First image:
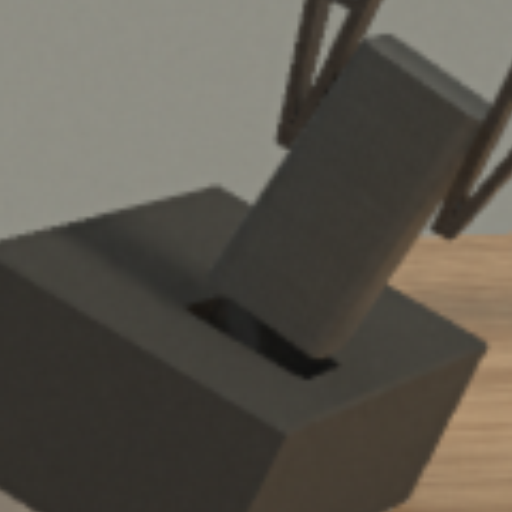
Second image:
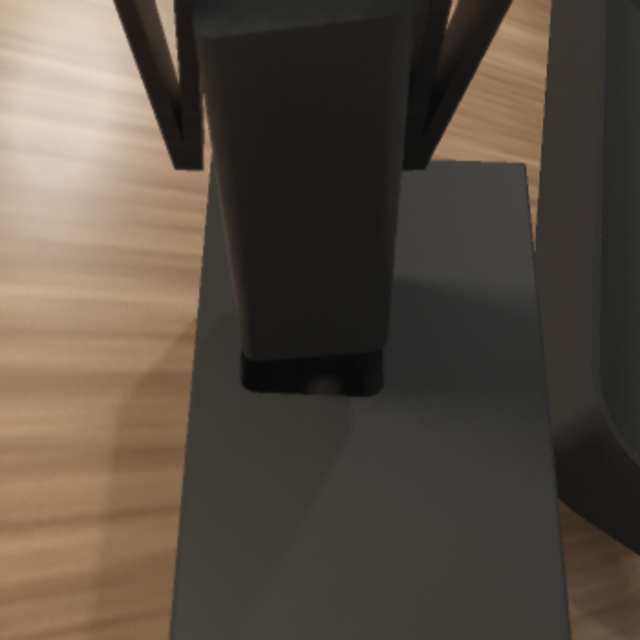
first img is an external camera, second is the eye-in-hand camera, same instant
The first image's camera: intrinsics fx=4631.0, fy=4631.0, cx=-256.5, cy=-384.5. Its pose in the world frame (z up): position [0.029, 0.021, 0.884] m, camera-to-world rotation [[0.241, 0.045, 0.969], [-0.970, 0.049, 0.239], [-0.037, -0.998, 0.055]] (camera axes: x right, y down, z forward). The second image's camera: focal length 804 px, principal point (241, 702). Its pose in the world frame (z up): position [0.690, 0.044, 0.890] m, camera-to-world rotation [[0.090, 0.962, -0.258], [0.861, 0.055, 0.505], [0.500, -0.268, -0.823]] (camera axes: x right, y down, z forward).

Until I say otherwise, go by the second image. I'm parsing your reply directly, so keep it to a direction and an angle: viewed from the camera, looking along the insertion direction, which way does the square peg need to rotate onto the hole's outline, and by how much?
clockwise 2.9°
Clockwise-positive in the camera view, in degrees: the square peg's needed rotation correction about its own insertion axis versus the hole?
2.9°
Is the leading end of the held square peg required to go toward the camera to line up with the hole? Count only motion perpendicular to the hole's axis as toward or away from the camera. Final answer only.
Yes
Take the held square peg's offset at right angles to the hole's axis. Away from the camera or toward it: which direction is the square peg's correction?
Toward the camera.
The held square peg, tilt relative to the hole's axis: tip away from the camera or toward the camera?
Away
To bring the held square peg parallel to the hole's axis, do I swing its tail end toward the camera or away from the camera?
Away
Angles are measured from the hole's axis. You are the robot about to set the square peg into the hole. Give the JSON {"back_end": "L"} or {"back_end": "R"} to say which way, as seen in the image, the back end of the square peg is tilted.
{"back_end": "L"}
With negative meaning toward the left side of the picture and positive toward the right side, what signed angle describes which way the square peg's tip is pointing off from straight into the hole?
+6.1°
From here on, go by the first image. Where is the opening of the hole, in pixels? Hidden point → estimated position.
(263, 336)
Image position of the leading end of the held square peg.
(275, 311)
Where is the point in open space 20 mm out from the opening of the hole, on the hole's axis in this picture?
(333, 199)
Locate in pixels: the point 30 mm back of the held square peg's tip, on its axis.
(405, 117)
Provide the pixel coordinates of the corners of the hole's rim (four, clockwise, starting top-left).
(180, 307), (223, 293), (343, 365), (303, 381)
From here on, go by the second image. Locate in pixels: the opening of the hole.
(312, 337)
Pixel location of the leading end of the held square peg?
(312, 298)
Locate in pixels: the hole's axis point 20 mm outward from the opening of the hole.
(328, 192)
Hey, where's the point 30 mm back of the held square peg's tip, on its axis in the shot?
(303, 35)
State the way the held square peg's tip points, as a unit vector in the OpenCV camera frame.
[0.11, 0.30, 0.95]
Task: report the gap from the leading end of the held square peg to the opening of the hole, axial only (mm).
4.2 mm
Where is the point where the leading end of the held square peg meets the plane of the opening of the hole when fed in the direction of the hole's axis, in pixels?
(310, 324)
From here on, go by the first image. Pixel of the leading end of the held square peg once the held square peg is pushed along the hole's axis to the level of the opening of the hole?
(260, 340)
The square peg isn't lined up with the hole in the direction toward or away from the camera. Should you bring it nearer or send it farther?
Farther
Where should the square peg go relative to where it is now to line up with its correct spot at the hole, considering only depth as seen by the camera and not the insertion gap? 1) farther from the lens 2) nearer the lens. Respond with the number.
1
